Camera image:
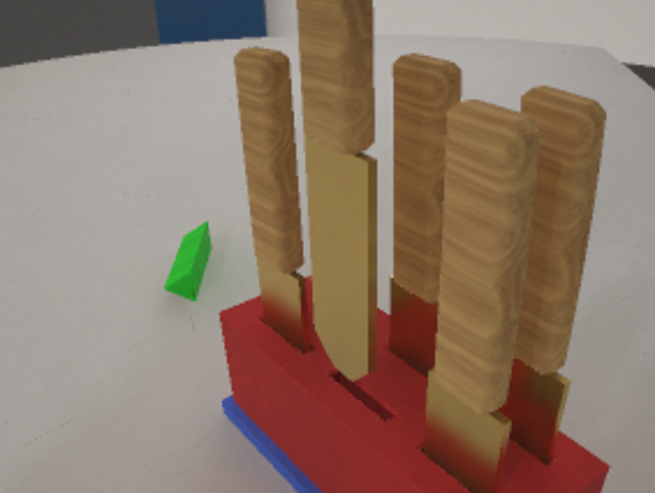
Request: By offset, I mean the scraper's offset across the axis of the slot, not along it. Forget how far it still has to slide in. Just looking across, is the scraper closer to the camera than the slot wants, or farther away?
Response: closer

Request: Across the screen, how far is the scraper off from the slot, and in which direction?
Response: 4.6 mm to the left

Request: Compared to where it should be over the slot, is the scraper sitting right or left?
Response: left
